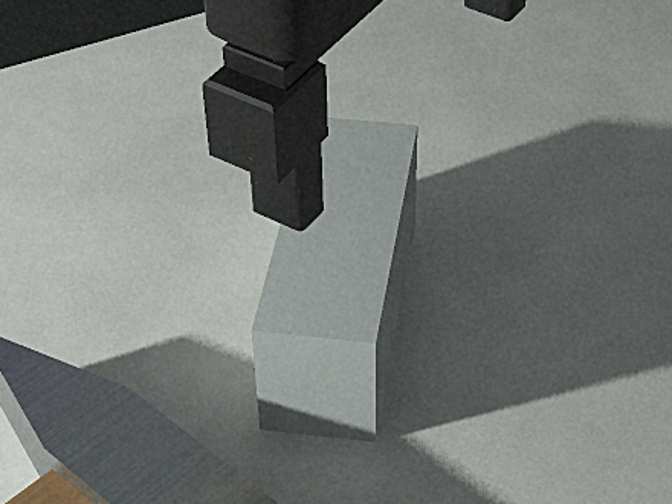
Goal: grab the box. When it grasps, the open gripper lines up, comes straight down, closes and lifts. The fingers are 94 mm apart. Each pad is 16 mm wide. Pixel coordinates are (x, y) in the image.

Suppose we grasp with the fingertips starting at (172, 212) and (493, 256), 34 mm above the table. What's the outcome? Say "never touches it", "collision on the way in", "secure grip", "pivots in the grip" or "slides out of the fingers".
secure grip
